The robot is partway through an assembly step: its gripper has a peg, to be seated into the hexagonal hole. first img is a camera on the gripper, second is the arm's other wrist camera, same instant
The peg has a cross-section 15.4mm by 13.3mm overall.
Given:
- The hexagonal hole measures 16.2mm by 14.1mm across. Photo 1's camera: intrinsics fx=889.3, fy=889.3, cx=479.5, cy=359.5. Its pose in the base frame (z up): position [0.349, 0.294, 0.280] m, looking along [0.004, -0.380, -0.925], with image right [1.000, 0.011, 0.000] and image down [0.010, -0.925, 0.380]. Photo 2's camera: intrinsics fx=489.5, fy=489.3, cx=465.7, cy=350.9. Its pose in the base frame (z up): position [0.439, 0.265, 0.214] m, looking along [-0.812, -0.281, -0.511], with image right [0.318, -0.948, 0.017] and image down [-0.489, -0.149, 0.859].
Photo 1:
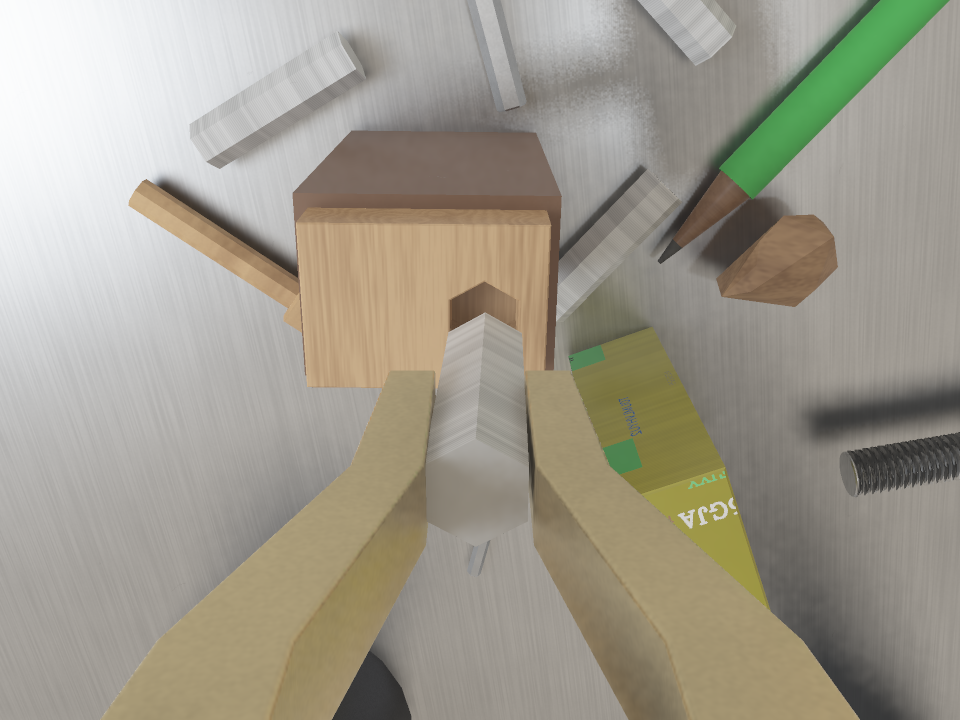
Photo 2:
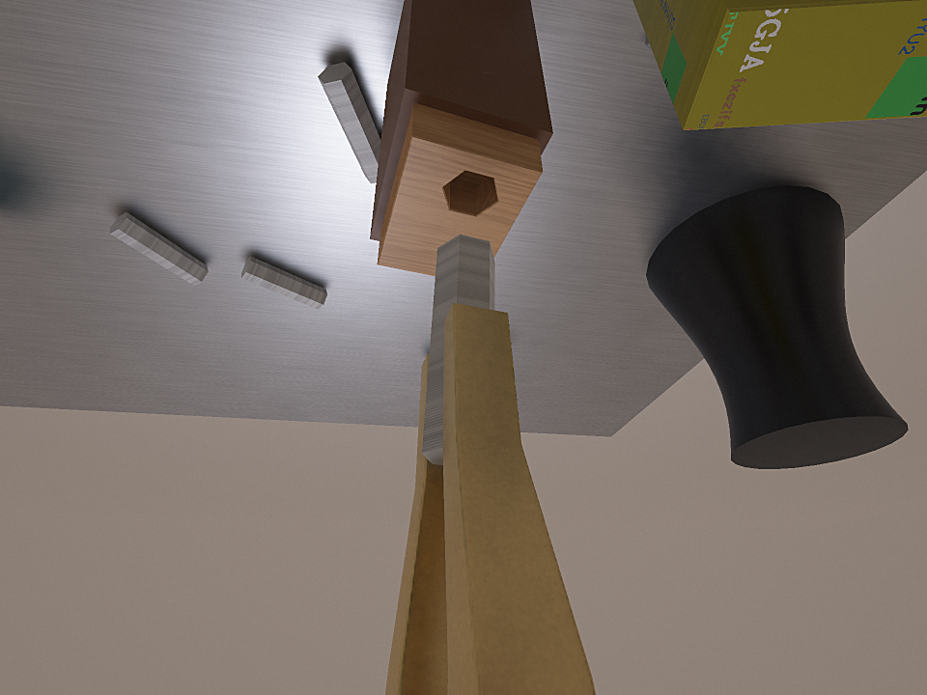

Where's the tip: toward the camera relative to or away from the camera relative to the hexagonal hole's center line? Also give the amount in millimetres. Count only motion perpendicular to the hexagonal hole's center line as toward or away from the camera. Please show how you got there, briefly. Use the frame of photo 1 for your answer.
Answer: Photo 1: tip at (485, 352), hexagonal hole at (484, 319)
Photo 2: tip at (466, 254), hexagonal hole at (471, 194)
Let g be the gap along the axis, d the offset away from photo 1's camera, and s the offset to the right in photo 1
s ≈ 0.1 mm
In photo 1 it looks 6.0 mm out along the axis: 0.34 g + 0.94 d = 6.0
In photo 2 it looks 14.6 mm out along the axis: 0.66 g + 0.24 d - 0.71 s = 14.6
Solving: g = 22.9 mm, d = -1.9 mm
Answer: Toward, 1.9 mm
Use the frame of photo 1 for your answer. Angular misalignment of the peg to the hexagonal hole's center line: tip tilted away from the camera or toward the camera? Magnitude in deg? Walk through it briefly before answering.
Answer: If it were straight, the peg would be seen about 22° from end-on
It's seen about 20° from end-on
Its tail end leans 22 - 20 = 2° toward the camera, so its tip points away from the camera
Answer: Away, 2 degrees
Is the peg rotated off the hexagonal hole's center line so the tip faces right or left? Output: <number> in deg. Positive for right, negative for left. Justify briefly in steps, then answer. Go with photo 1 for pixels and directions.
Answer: Tip at (485, 352)
50 mm back along its center line: (476, 482)
If it were straight, that would be at (487, 495)
The difference has a component of 10.5 px left
At about 7.7 px/mm, that's 10.5 / 7.7 = 1.4 mm
Its tail end leans asin(1.4 / 50) = 2° that way, so its tip points right
Answer: 2
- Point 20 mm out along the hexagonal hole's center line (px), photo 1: (484, 356)
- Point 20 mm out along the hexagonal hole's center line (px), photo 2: (472, 248)
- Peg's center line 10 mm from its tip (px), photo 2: (465, 286)
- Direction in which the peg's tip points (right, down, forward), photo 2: [0.03, -0.87, 0.50]
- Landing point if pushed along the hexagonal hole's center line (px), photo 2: (465, 192)
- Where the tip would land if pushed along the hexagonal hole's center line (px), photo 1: (484, 311)
